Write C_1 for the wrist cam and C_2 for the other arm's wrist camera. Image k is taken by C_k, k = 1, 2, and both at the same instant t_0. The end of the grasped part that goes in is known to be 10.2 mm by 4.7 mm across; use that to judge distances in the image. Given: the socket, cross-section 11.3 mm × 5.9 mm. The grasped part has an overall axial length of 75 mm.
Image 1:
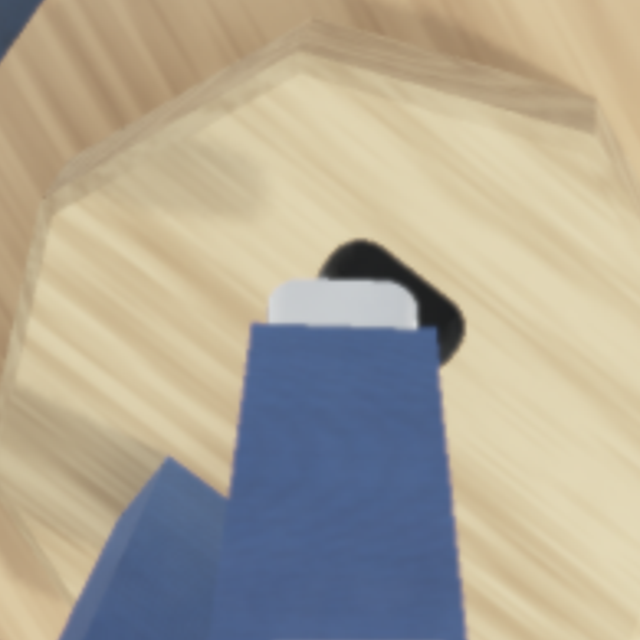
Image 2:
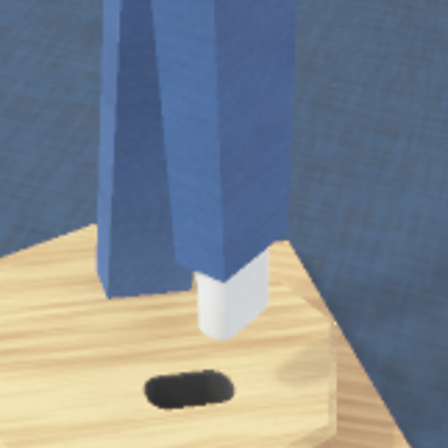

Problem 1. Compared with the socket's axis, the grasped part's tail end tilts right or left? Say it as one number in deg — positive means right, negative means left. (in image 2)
-9
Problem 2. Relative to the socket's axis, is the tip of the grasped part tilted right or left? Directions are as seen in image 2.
Right
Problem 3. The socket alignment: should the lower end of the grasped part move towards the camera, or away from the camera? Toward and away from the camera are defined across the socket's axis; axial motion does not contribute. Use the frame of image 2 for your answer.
Towards
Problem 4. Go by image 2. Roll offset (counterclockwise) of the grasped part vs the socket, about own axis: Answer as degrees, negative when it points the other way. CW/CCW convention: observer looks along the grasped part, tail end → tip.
35
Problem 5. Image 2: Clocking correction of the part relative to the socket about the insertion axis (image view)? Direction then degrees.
CW 35 deg
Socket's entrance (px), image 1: [391, 306]
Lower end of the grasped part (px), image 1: [341, 310]
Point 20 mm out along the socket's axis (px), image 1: [371, 392]
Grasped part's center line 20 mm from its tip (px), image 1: [339, 442]
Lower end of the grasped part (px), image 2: [234, 316]
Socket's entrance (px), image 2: [189, 389]
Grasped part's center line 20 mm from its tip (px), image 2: [230, 169]
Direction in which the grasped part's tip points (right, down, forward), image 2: [0.07, 0.73, 0.68]
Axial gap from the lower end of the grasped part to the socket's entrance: 12.1 mm
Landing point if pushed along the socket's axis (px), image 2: [221, 390]
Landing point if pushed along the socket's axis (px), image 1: [355, 262]
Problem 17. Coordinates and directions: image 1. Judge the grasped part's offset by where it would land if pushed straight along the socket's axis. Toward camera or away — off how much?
2.5 mm toward the camera.
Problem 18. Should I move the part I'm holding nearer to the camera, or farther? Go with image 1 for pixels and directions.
I should move it farther.
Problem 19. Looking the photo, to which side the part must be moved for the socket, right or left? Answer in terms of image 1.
Right
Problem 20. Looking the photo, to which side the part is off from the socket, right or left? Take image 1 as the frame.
Left
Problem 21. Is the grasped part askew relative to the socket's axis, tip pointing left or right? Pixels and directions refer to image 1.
Left
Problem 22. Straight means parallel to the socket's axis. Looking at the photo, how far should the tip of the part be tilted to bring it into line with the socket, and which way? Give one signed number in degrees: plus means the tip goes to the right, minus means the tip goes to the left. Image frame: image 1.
6°
